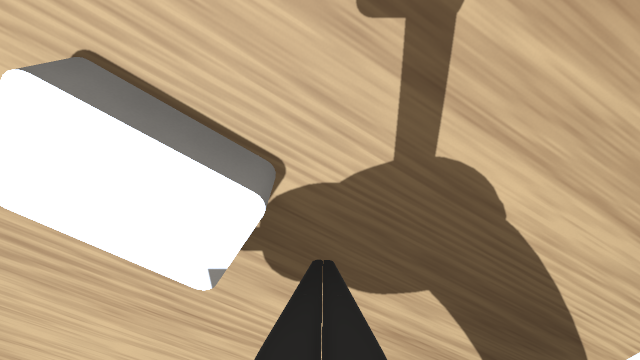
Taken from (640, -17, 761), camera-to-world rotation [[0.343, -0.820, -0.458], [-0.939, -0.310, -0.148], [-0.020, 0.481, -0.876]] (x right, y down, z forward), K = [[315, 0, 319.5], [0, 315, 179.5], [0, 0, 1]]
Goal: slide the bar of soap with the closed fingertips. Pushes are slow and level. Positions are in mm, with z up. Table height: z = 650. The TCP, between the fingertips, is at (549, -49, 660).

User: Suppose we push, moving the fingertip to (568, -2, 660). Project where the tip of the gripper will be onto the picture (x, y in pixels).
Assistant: (223, 193)

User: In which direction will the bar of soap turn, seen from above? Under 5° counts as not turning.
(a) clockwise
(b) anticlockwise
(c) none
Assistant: b

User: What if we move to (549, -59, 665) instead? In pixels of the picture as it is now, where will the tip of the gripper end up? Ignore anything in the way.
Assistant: (345, 279)

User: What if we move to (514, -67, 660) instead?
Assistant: (332, 322)

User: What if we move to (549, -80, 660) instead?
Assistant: (388, 282)
